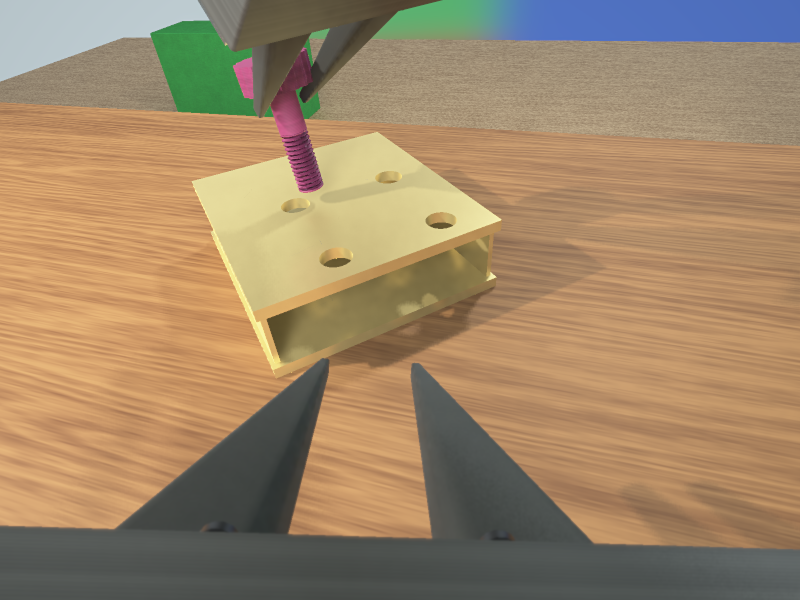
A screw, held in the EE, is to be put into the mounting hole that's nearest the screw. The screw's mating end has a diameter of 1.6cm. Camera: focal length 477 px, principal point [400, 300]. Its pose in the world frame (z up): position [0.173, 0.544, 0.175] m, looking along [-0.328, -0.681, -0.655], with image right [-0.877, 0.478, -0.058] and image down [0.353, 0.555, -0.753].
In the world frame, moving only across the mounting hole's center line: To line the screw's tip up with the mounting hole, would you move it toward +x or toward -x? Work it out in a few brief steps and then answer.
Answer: Move to the right ≈ -11.6 mm, along [-0.97, 0.24, 0.00]
Move further from the camera ≈ -1.7 mm, along [-0.24, -0.97, 0.00]
x: -11.6 × -0.97 + -1.7 × -0.24 = 11.7 mm
So: +x
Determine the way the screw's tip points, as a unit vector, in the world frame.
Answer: [-0.08, 0.12, -0.99]
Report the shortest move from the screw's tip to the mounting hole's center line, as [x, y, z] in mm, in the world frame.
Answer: [11.6, -1.1, 0.0]
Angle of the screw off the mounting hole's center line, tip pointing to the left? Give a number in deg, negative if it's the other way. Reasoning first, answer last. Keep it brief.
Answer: Tip at [311, 187]
50 mm back along its center line: [284, 101]
If it were straight, that would be at [294, 102]
The difference has a component of 10.1 px to the left
At about 1.89 px/mm, that's 10.1 / 1.89 = 5.3 mm
Its top leans asin(5.3 / 50) = 6° that way, so its tip points to the right
So: -6
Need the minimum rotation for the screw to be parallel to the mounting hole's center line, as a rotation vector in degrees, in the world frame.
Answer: [-7, -5, 0]
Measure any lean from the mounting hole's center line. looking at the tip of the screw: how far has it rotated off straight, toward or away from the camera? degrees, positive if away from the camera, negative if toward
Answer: -5°
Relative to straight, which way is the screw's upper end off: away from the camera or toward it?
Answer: Its upper end is off away from the camera.
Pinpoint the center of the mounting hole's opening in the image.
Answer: [295, 205]
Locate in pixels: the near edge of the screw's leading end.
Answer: [312, 191]
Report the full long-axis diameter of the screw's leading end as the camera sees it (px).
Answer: 24
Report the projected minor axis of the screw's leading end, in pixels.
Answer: 9
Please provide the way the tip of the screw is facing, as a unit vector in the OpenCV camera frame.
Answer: [0.18, 0.78, 0.60]
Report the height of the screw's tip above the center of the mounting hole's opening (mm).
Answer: 9.0
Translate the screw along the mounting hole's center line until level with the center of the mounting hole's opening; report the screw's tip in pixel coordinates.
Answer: [314, 200]
